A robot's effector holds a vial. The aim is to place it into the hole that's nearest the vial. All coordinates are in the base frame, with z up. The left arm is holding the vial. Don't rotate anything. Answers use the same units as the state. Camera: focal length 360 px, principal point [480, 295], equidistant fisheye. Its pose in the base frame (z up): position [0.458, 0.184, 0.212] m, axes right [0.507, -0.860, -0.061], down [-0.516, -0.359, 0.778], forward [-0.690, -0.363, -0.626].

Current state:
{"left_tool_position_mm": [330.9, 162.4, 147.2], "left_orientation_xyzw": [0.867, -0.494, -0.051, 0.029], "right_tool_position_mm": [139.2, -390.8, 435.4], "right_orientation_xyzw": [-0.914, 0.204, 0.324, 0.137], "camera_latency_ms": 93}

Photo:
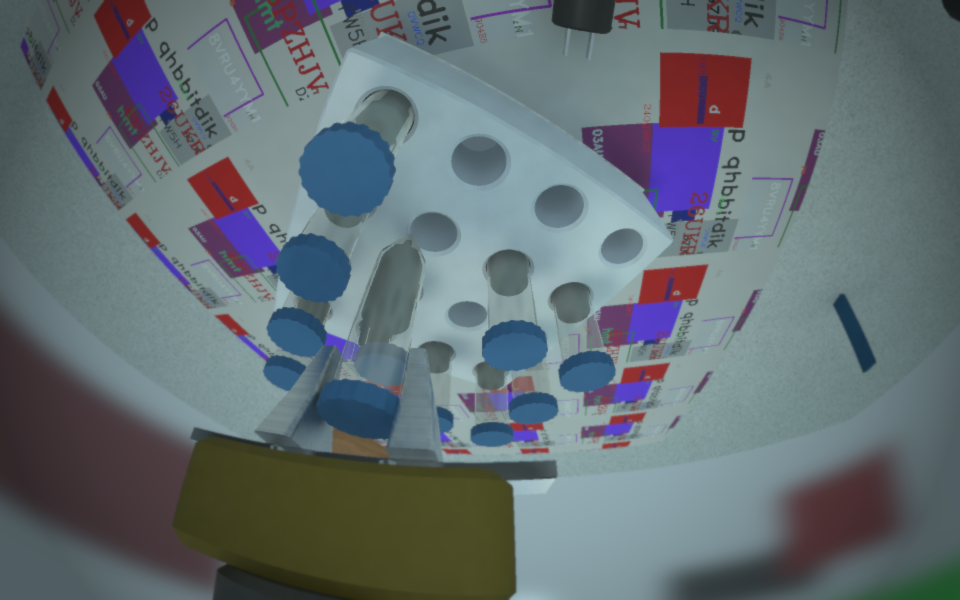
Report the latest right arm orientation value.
[-0.914, 0.204, 0.324, 0.137]
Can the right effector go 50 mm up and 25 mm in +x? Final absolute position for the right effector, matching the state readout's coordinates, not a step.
[164.2, -390.8, 485.4]
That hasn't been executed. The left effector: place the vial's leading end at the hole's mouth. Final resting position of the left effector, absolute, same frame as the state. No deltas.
[337.9, 152.1, 145.1]
